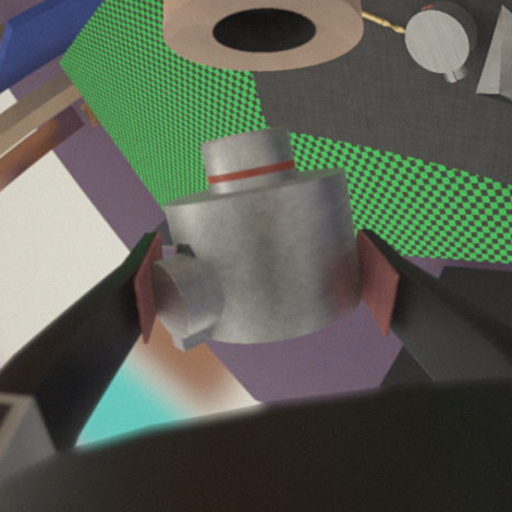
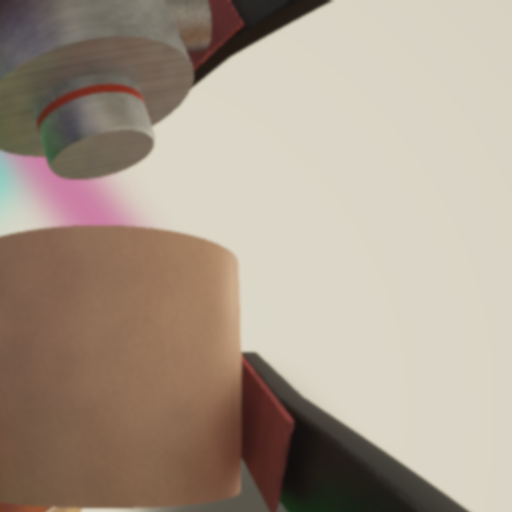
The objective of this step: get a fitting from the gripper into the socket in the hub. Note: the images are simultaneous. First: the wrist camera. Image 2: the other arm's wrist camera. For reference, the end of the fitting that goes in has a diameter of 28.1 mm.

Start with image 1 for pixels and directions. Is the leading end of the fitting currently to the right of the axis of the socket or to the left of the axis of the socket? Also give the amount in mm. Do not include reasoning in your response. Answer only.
Left, 7.3 mm

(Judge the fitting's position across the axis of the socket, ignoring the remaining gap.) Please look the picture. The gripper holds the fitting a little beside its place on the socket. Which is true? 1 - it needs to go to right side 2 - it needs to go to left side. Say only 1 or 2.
1

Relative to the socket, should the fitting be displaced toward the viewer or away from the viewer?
Toward the viewer

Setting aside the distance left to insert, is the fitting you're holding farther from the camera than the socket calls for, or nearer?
Farther

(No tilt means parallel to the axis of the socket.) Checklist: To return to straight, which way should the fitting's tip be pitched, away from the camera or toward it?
The tip should be pitched 10.3° away from the camera.

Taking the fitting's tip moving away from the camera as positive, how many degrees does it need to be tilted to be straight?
10.3°

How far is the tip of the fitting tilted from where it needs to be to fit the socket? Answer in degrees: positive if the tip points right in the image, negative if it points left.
-10.0°

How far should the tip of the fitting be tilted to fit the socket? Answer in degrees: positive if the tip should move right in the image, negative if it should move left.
+10.0°

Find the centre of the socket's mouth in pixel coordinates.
[264, 32]

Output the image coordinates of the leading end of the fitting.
[243, 134]

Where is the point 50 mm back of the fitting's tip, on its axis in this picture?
[273, 285]

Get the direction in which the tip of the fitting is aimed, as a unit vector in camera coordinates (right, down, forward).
[-0.20, -0.95, -0.25]

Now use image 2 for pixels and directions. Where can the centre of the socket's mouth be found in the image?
[104, 265]

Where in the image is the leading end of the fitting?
[103, 156]

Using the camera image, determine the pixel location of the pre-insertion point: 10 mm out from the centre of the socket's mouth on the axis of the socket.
[104, 222]

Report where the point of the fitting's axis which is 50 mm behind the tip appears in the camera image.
[56, 9]

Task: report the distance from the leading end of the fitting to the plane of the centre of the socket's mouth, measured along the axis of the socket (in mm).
31.5 mm

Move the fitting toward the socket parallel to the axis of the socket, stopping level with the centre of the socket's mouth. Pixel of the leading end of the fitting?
[104, 276]

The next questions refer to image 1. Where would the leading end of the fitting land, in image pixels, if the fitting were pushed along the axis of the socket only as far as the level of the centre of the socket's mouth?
[241, 44]
